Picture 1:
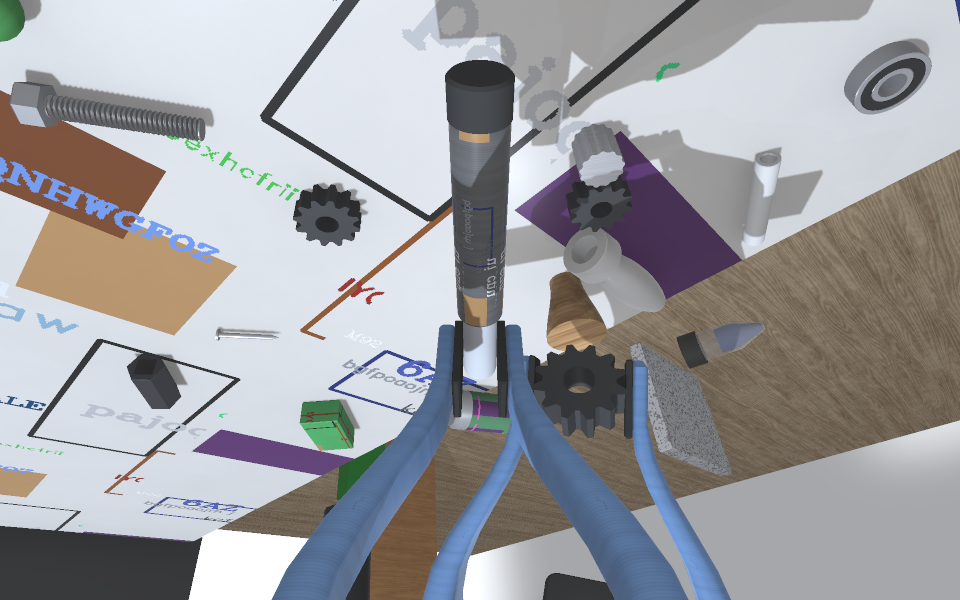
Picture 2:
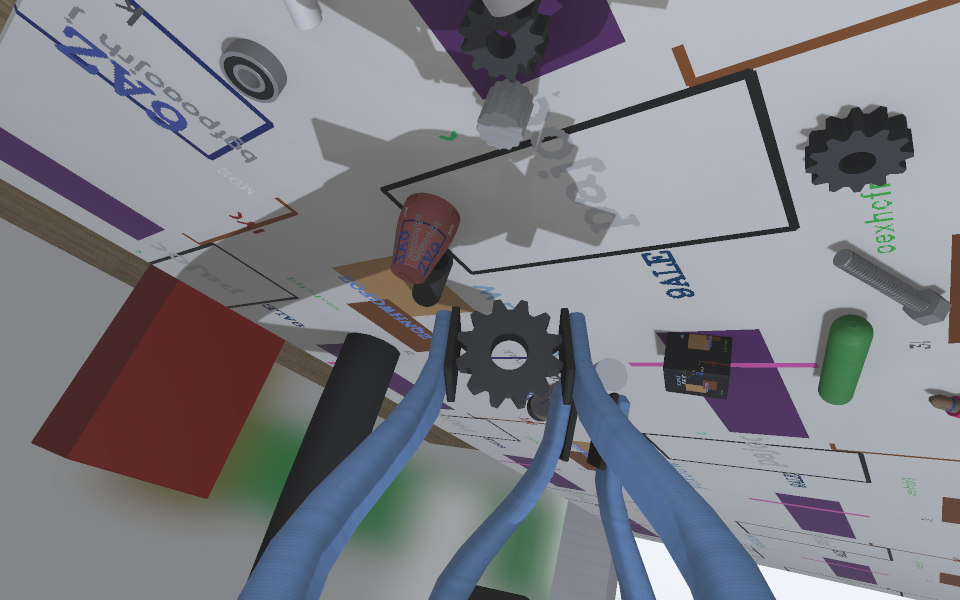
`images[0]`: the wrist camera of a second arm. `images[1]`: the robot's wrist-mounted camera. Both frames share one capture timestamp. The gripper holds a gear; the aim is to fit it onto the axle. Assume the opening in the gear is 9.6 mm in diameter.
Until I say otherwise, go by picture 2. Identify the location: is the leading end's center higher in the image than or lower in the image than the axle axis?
Higher
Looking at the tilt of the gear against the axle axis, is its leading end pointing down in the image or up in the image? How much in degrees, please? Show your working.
Leading end at (509,358)
10 mm back along its center line: (509,350)
If it were straight, that would be at (516,350)
The difference has a component of 0.2 px down in the image
At about 3.95 px/mm, that's 0.2 / 3.95 = 0.1 mm
Its rear end leans asin(0.1 / 10) = 1° that way, so its leading end points up in the image
Final answer: 1° up
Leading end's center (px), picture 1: (579,379)
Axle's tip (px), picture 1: (479,366)
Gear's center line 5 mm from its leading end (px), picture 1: (579,389)
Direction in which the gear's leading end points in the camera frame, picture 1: [-0.16, -0.70, -0.69]
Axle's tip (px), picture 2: (611,374)
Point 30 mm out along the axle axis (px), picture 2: (660,351)
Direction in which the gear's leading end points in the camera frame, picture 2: [0.05, 0.30, 0.95]
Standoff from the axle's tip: 2.4 mm
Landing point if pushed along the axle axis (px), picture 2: (507,359)
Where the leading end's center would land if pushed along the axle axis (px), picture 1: (580,374)
